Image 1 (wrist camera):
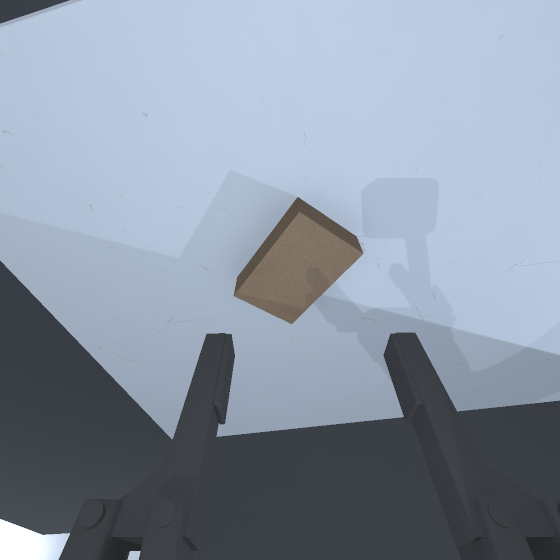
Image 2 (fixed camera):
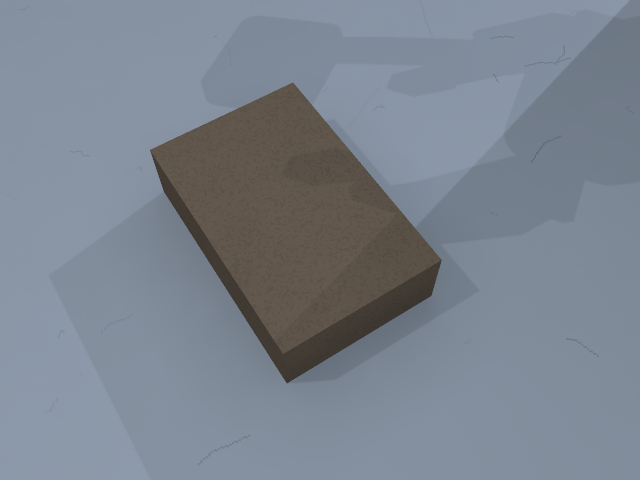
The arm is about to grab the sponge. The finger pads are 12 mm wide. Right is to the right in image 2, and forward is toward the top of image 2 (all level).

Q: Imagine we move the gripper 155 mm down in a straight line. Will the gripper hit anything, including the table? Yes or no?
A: No
